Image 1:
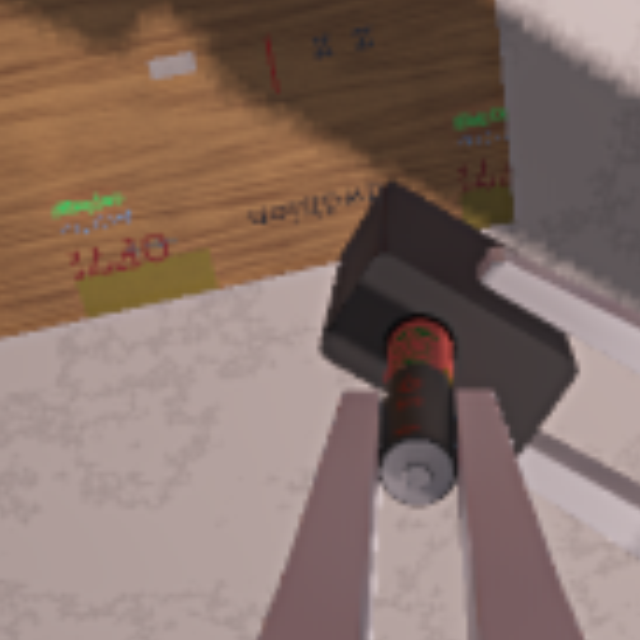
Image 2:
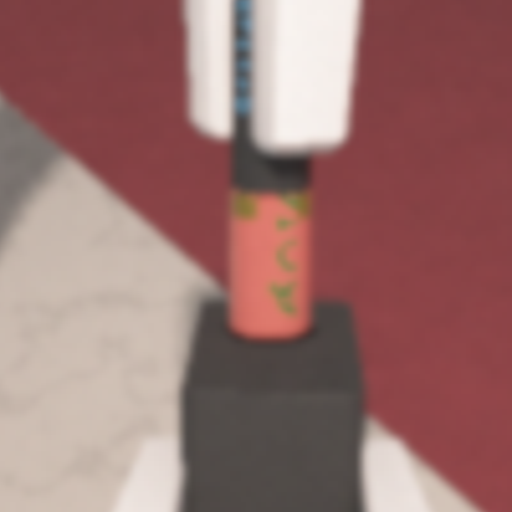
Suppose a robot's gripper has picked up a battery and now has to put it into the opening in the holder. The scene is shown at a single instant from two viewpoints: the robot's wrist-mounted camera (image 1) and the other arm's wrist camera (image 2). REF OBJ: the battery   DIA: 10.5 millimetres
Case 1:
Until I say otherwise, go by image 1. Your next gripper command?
It's lined up and straight, so slide it straight in.

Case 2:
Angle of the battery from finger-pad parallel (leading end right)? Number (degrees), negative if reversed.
1
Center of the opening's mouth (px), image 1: (419, 348)
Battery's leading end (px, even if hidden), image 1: (419, 348)
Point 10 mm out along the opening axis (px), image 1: (419, 371)
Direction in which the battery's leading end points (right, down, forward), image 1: [0.07, -0.32, 0.94]
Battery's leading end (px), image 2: (270, 327)
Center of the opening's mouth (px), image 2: (269, 328)
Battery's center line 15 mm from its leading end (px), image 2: (270, 218)
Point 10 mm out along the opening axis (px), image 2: (270, 256)
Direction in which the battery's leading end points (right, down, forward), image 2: [0.00, 0.96, 0.28]
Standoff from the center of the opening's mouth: 0 mm
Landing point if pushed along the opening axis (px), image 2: (270, 329)
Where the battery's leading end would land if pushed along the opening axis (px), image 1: (419, 348)
